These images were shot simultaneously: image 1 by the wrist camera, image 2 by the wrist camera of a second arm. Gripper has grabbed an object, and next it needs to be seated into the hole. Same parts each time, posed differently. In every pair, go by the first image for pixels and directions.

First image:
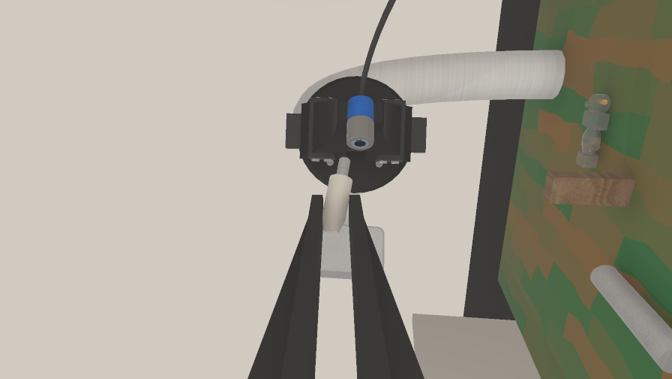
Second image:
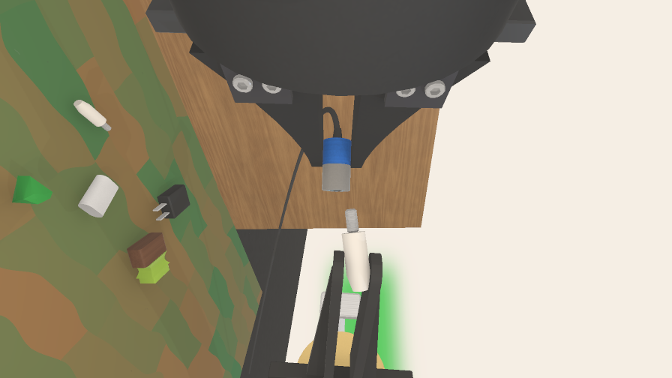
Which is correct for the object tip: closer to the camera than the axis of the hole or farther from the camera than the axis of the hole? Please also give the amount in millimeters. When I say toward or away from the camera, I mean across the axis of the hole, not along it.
0.0 mm

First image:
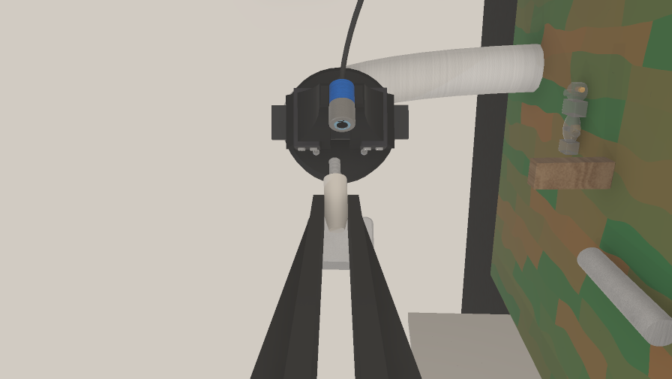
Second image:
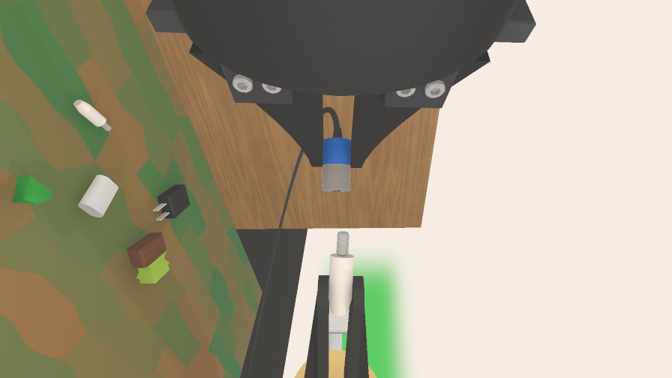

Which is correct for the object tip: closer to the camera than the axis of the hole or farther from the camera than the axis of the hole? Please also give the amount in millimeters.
Farther, 1.4 mm

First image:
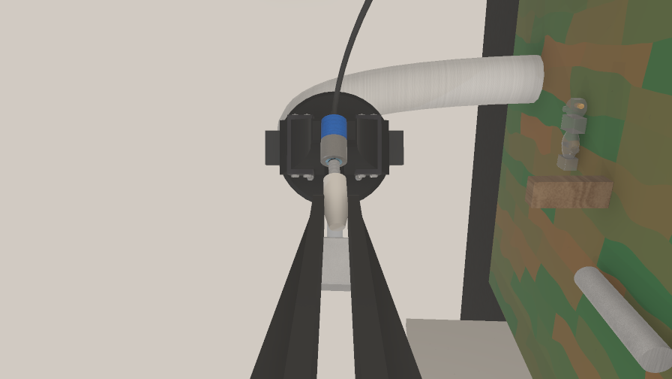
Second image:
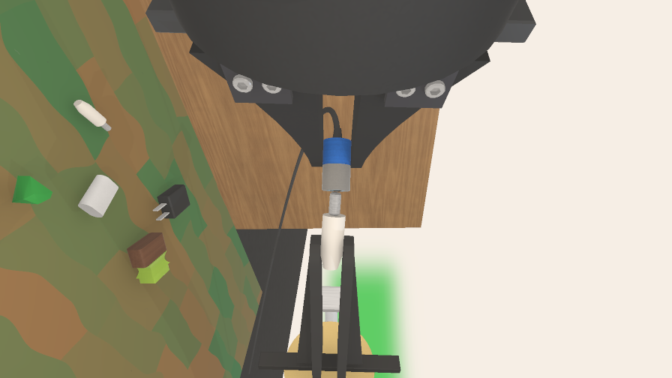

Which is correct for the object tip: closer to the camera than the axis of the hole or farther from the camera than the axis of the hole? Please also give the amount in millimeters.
Closer, 1.5 mm
